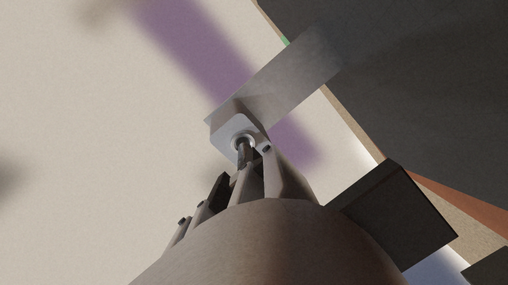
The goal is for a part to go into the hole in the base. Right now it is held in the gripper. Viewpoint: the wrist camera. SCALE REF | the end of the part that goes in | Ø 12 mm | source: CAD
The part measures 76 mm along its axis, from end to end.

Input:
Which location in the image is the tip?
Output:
[244, 148]

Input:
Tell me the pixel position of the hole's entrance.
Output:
[243, 144]

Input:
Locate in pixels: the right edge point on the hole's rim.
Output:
[250, 142]

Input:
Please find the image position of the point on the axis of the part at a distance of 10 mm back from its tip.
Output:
[244, 152]

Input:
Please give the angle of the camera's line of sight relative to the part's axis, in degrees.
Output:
20°

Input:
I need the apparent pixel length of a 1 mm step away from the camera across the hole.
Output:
1.0

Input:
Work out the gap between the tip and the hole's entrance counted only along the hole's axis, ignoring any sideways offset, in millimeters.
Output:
9.5 mm

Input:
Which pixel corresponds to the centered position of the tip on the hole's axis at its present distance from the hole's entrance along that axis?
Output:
[244, 148]

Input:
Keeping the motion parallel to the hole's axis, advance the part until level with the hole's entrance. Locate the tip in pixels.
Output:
[243, 143]

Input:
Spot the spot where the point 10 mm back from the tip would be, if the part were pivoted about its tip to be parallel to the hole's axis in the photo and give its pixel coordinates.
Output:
[246, 153]

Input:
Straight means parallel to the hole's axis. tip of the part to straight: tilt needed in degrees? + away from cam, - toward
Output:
-8°

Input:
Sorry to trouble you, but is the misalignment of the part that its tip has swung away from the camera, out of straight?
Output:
Yes

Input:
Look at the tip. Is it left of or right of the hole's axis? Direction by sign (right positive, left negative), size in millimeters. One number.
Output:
+0.4
